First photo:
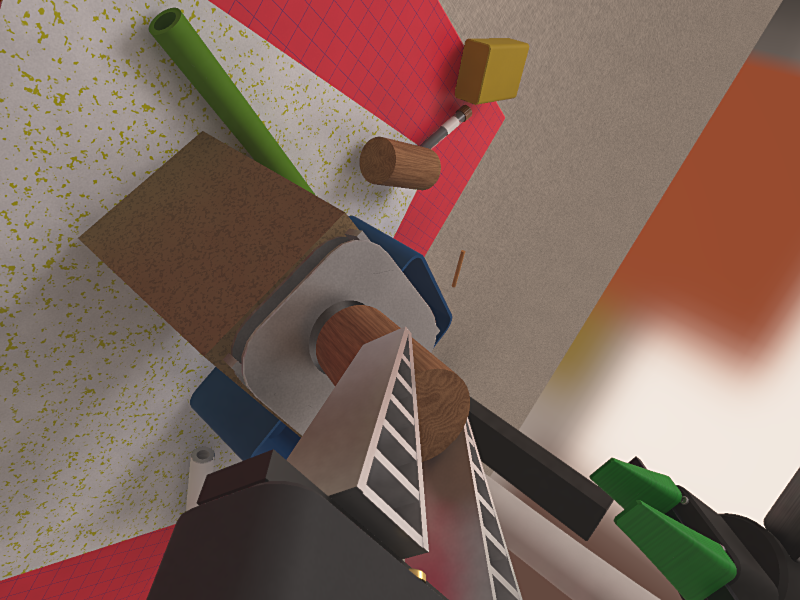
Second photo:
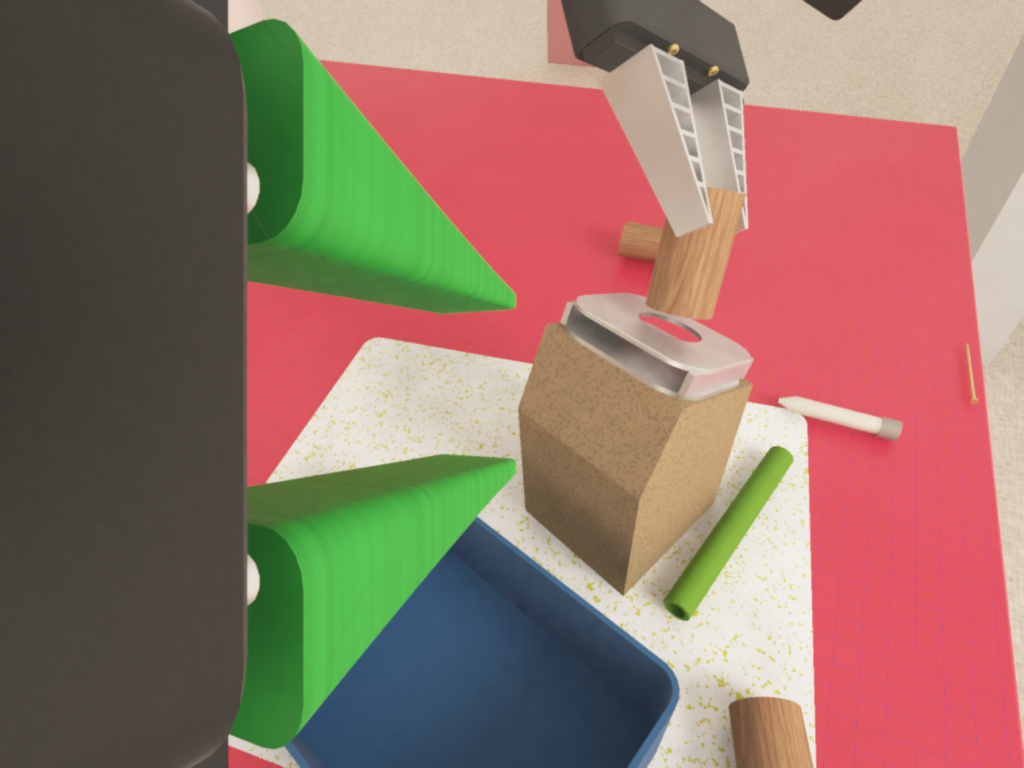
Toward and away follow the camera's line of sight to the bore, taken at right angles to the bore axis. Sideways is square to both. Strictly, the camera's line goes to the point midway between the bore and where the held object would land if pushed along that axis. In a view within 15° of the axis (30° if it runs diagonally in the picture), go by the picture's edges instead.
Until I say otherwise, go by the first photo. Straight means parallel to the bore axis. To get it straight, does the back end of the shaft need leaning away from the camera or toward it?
Away from the camera
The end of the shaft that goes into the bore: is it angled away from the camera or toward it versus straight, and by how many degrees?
Away from the camera, 2°
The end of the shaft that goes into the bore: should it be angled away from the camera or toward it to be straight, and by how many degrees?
Toward the camera, 2°
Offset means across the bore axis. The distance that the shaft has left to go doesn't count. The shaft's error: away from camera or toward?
Toward the camera.
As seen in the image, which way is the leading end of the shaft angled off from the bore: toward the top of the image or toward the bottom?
top
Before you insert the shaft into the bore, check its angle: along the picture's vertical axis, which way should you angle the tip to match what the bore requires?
Down
